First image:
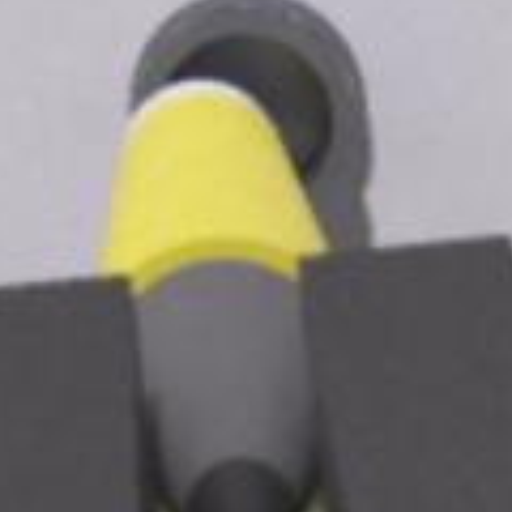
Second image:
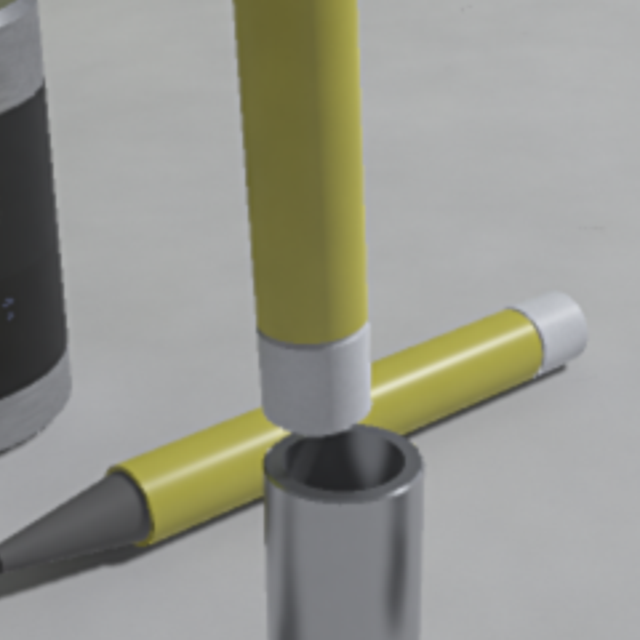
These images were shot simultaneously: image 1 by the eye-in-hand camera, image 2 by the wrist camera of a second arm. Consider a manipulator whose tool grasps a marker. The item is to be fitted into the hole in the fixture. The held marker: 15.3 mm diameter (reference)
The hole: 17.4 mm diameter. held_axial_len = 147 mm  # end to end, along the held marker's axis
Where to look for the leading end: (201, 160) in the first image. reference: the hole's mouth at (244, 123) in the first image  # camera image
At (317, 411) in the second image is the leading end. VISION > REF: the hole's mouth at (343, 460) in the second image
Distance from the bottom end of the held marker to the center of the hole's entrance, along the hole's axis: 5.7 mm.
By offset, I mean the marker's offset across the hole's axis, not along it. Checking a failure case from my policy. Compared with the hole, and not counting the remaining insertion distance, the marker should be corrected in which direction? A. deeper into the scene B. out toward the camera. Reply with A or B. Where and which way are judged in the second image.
B
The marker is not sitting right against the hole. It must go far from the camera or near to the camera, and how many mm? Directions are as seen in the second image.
Near to the camera, by 3.9 mm.
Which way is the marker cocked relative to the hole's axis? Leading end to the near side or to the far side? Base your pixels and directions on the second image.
far side
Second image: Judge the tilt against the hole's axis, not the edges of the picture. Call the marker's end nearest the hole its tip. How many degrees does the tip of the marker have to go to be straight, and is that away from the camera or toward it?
2°, toward the camera
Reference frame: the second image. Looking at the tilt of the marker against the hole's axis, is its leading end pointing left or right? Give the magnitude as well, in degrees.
right, 2°
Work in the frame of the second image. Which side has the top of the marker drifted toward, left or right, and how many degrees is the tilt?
Left, 2°
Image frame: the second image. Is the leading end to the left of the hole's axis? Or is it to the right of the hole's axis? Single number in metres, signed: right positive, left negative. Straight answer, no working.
-0.0037
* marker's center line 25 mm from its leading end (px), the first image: (204, 191)
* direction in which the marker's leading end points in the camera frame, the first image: [0.06, 0.09, 0.99]
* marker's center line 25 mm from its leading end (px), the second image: (308, 248)
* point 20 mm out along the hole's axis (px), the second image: (343, 330)
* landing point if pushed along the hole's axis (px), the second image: (317, 446)
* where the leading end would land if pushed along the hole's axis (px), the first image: (202, 157)
